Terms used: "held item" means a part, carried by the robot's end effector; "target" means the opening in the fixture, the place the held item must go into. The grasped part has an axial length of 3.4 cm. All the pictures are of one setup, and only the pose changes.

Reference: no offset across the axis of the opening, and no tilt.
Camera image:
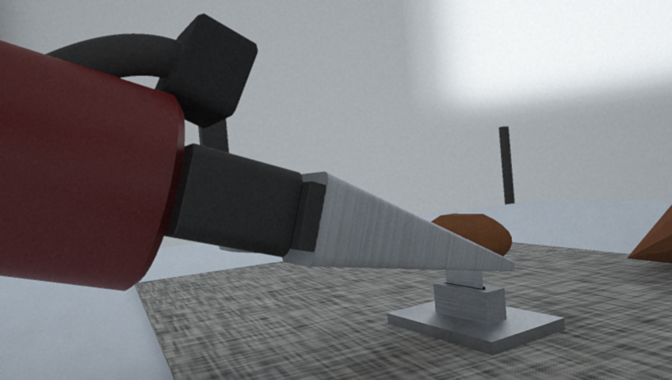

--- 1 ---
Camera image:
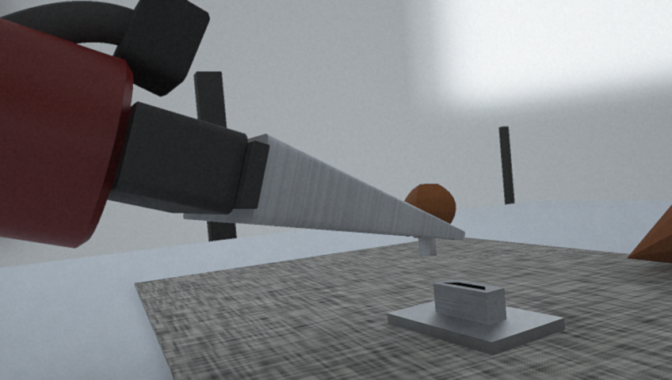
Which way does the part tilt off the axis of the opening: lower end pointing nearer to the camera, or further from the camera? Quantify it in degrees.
nearer, 9.3°
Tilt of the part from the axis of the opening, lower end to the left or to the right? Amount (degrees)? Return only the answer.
left, 1.0°
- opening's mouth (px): (467,285)
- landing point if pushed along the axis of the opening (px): (431,286)

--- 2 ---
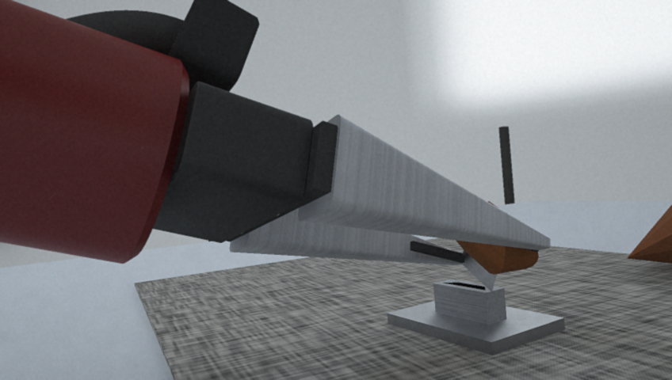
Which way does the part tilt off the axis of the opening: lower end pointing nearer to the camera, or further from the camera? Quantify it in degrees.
further, 21.8°
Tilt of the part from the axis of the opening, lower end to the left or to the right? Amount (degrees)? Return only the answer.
left, 15.5°
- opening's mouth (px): (467,285)
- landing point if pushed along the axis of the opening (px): (479,287)

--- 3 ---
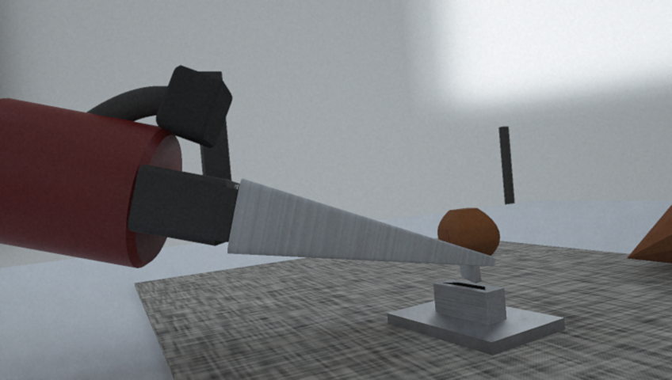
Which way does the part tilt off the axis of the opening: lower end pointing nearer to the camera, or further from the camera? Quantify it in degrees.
nearer, 2.3°
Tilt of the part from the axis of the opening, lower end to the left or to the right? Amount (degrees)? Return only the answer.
right, 2.9°
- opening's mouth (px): (467,285)
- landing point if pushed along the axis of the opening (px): (472,285)

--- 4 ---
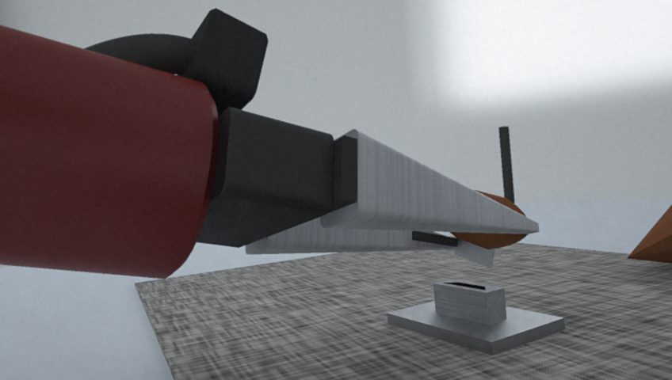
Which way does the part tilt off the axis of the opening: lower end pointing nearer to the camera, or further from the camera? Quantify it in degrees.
further, 7.0°
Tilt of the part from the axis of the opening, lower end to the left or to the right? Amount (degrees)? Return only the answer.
left, 12.3°
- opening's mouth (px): (467,285)
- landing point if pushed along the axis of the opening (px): (476,280)

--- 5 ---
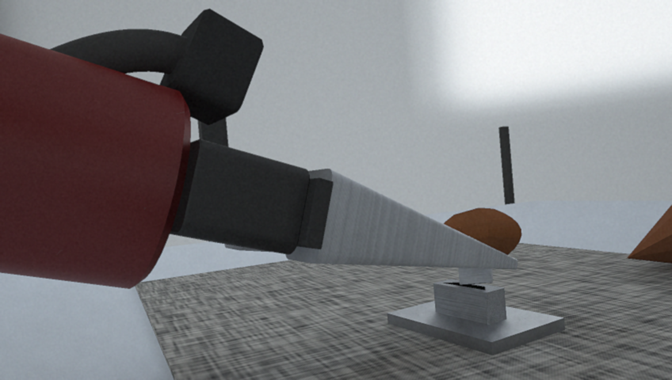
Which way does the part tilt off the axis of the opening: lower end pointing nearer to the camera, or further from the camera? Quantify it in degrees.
nearer, 14.0°
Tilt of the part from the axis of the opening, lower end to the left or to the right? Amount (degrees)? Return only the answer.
left, 0.8°
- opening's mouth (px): (467,285)
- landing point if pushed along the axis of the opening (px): (478,287)
